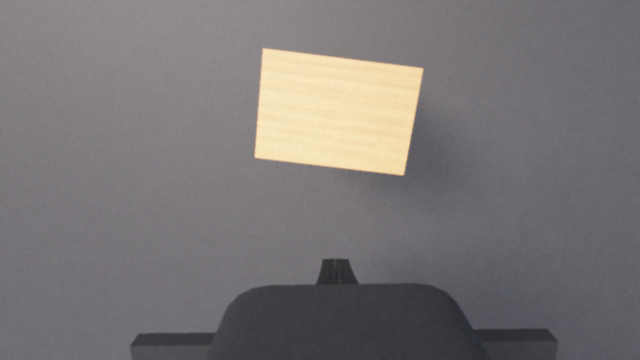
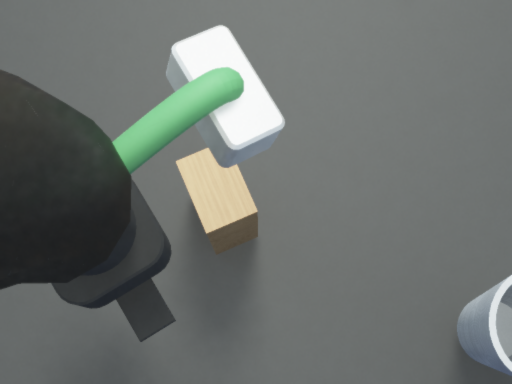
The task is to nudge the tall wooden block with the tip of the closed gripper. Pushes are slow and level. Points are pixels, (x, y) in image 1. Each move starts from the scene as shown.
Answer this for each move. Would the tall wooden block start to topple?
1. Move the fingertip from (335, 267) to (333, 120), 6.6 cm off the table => Yes
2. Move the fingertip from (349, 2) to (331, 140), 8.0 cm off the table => Yes
